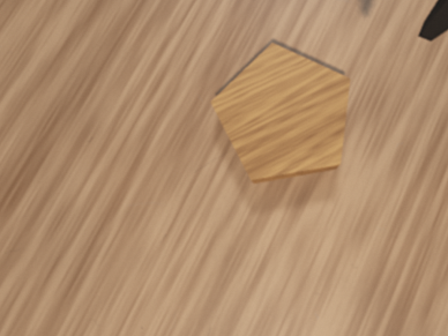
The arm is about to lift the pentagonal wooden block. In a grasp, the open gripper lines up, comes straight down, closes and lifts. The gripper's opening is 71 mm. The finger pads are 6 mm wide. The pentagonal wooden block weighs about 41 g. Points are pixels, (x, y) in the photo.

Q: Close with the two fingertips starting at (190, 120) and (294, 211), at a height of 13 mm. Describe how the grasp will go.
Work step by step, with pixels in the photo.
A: Way in: clear.
The fingers overlap it by 7 mm from their tips.
They meet a corner or a slope.
That's too steep for friction to hold.
Answer: It slips out as the fingers close.
